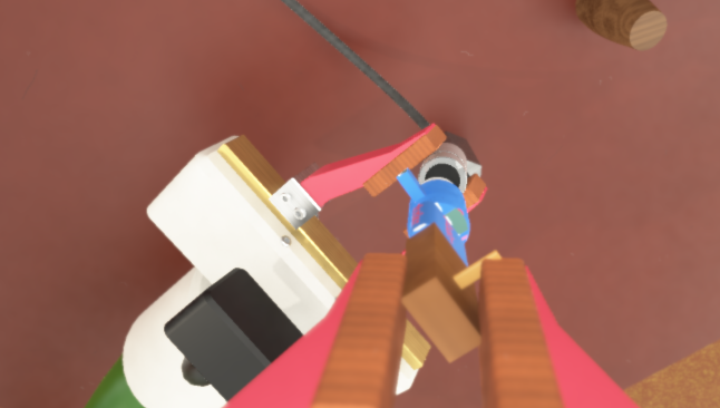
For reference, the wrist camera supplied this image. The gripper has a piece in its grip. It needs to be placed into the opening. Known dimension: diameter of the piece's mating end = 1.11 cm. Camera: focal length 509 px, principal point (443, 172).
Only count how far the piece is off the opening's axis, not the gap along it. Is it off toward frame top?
Yes
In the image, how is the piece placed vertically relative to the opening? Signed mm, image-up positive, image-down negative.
+6.9 mm
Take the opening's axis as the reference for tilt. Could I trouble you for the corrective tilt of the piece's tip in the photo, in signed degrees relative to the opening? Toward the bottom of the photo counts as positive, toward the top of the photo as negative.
+2°
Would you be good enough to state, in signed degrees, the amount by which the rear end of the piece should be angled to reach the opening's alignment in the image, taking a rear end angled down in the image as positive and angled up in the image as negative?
-2°
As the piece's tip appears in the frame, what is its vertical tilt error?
Tip tilted up
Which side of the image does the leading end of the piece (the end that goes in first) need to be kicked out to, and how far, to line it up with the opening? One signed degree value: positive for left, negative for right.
-4°
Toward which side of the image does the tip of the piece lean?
Left
